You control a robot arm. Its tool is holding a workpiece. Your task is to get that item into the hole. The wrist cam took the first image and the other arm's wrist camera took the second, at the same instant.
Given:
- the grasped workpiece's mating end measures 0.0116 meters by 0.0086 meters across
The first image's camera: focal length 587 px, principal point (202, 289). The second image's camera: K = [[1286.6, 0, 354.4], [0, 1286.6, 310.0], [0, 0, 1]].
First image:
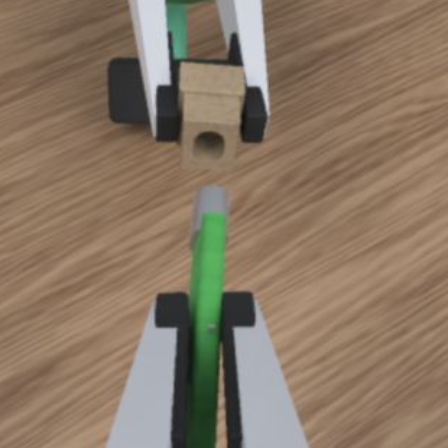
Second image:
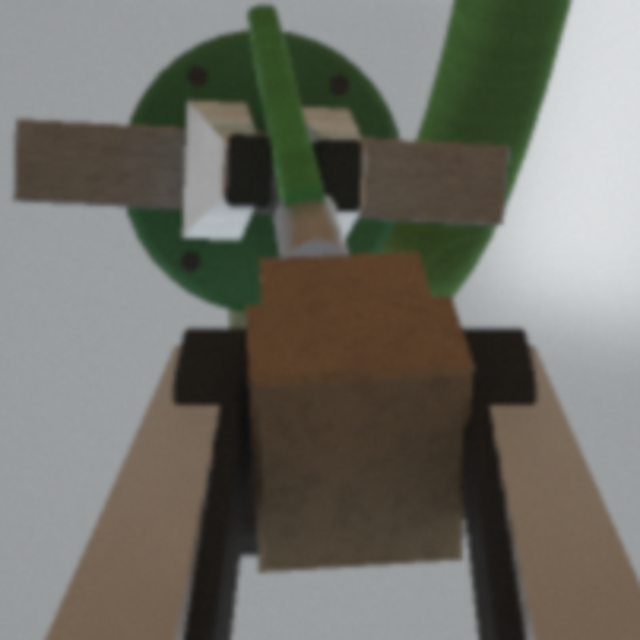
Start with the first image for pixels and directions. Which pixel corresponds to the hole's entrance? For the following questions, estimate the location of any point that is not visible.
(208, 147)
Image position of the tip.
(210, 200)
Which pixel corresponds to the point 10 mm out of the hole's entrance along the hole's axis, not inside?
(208, 172)
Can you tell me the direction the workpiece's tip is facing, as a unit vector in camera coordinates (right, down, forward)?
[0.06, -0.84, 0.54]
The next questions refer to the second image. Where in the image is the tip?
(318, 277)
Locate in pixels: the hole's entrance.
(339, 333)
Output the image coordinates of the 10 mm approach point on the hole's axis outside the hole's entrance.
(332, 285)
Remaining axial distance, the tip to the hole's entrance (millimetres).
30 mm
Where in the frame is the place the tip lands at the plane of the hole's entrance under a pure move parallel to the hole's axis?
(337, 413)
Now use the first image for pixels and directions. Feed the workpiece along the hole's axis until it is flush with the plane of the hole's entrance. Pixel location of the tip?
(211, 119)
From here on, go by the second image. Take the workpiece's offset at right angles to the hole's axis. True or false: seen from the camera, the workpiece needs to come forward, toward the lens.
True
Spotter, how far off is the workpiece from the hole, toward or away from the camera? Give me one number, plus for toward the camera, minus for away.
-10 mm
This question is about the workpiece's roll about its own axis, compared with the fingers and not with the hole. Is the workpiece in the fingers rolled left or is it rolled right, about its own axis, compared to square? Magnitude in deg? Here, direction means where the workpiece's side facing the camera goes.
left, 12.0°
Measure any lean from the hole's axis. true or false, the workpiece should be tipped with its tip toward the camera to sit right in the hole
true
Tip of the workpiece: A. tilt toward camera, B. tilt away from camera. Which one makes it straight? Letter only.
A
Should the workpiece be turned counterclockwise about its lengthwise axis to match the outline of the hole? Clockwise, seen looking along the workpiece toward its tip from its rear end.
yes
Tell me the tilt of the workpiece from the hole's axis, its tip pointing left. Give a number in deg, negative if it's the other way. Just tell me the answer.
-2.4
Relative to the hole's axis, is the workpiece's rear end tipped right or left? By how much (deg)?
left, 2.4°
